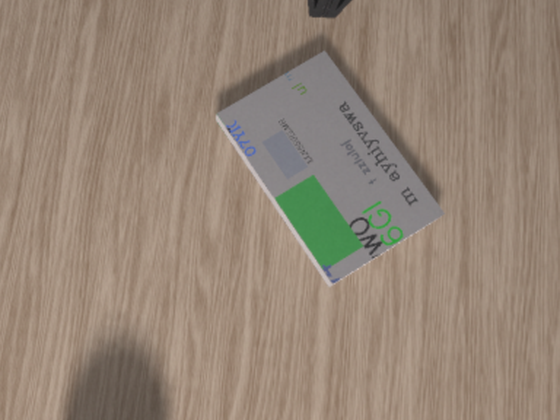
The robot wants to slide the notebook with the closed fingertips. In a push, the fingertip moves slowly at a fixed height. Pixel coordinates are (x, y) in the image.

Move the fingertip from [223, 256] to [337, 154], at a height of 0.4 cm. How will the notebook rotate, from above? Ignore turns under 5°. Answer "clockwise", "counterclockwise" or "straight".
straight
